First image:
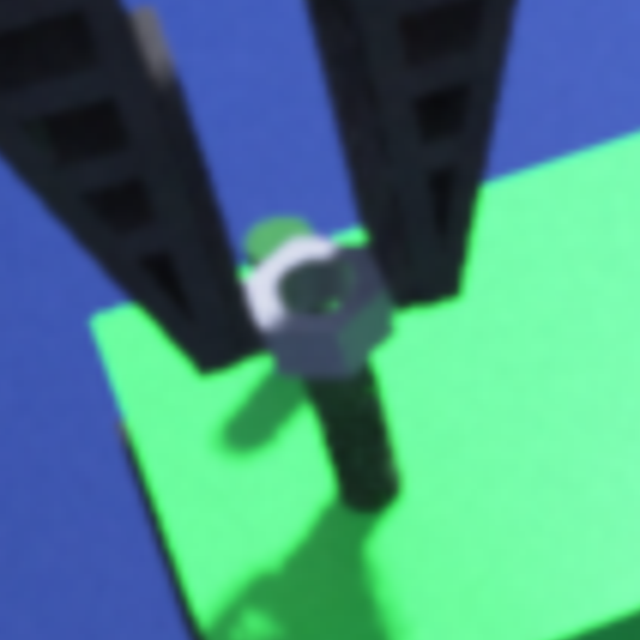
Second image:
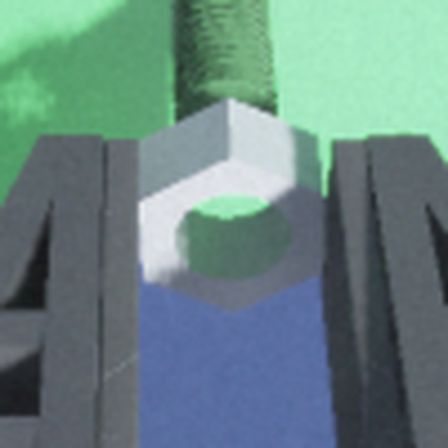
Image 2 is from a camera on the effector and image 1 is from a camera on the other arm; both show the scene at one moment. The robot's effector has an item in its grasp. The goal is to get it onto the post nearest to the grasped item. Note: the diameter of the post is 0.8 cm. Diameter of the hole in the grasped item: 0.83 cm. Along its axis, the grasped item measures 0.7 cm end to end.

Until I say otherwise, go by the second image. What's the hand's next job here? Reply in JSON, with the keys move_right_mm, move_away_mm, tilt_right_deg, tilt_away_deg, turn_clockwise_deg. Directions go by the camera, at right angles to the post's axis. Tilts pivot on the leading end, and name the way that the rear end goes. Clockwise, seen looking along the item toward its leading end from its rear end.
{"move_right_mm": 0.0, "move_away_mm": 0.0, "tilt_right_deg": 0, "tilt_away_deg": 0, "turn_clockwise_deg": 0}
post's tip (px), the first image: [339, 373]
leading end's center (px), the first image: [327, 332]
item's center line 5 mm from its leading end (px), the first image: [318, 297]
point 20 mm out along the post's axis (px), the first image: [299, 232]
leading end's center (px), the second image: [229, 174]
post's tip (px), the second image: [226, 121]
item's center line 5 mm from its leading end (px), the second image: [231, 221]
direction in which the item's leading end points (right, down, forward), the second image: [0.00, -0.56, 0.83]
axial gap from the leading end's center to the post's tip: 6.1 mm
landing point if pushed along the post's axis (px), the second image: [226, 121]
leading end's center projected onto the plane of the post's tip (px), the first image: [339, 373]
